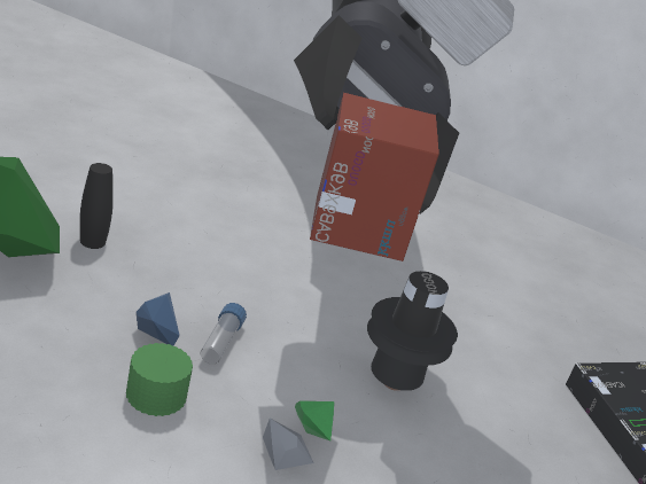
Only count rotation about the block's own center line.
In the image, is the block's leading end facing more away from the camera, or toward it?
Toward

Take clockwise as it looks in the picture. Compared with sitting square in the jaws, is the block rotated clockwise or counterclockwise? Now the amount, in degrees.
Counterclockwise, 31°

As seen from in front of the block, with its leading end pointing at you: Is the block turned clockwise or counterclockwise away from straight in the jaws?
Counterclockwise
